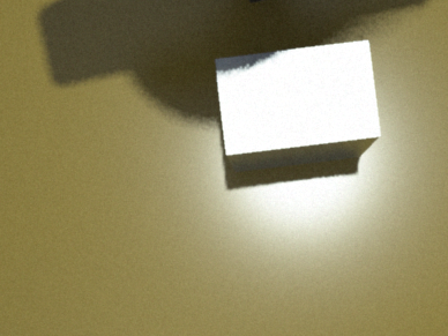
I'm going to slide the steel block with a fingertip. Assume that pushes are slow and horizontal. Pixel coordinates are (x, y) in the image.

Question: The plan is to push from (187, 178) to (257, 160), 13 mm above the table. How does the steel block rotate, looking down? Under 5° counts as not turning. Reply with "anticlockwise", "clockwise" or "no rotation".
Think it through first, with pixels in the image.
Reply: In the image, it goes mostly right.
The center of mass is at (295, 113). Projected to the push's height, it's at (294, 117).
The push's line passes below the center of mass.
Pushing right, below the center of mass, turns it counterclockwise.
Answer: anticlockwise
